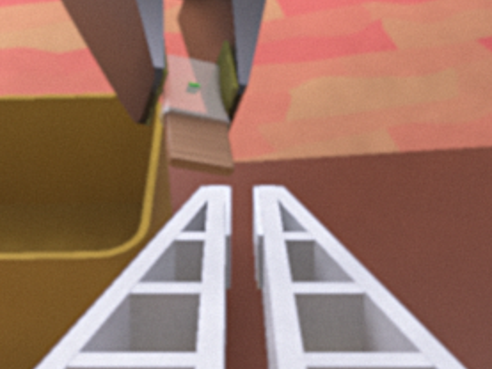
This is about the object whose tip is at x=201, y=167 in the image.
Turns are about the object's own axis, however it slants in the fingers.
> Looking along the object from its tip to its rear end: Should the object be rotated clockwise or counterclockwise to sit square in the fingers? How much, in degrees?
0°
